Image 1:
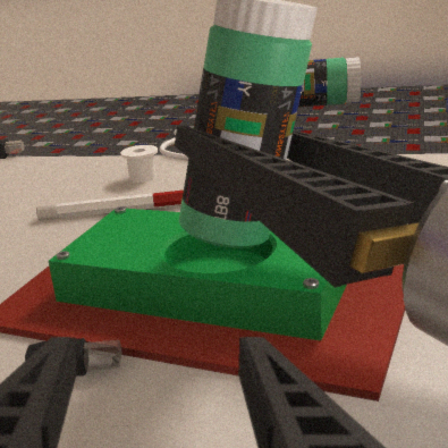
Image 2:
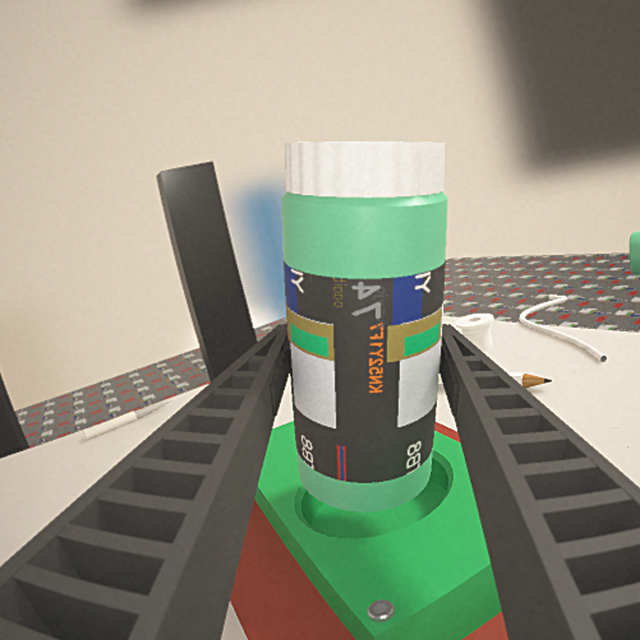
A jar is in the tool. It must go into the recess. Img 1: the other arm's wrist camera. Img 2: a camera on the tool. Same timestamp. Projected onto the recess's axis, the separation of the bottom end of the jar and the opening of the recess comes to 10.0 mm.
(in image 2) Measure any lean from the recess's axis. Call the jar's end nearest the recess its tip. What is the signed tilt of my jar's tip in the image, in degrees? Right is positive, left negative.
-11°

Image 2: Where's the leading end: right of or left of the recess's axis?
Left

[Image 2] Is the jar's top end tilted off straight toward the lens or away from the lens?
Toward the lens, 9 degrees.

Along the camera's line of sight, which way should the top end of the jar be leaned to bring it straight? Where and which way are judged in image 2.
Away from the camera

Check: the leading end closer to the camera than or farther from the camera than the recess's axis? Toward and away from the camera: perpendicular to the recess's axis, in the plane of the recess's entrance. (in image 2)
Closer
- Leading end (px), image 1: (223, 231)
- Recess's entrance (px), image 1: (217, 246)
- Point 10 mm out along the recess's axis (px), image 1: (216, 227)
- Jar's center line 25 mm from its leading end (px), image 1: (232, 180)
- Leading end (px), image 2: (364, 471)
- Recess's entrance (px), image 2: (372, 485)
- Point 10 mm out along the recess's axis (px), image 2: (366, 462)
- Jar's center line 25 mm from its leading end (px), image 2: (364, 408)
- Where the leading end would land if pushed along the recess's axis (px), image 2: (371, 495)
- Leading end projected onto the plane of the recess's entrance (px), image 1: (224, 250)

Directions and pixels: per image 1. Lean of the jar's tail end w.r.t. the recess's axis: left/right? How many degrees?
14 degrees right

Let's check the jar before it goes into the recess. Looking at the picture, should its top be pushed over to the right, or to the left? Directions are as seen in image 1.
Left
